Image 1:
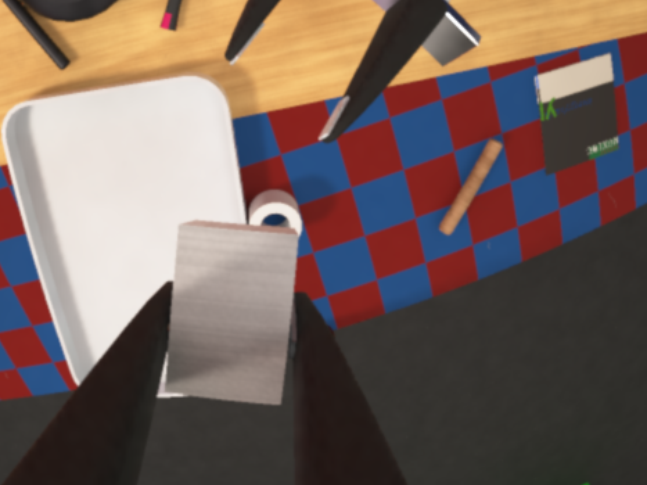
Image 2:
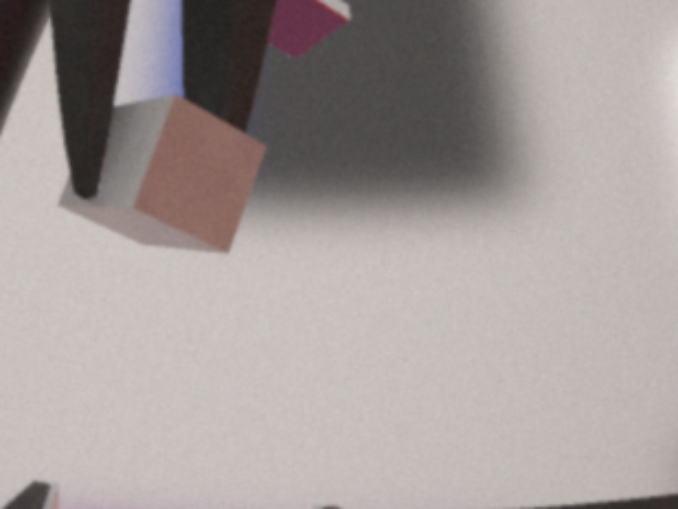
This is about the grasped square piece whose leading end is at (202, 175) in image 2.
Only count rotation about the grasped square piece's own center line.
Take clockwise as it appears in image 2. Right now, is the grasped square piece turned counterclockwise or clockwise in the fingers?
Clockwise
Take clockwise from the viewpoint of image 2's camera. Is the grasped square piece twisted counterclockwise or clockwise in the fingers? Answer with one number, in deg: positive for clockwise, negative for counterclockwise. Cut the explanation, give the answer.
3
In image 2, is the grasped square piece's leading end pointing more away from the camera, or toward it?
Toward
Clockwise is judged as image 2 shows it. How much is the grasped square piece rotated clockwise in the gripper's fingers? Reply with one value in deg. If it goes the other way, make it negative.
3
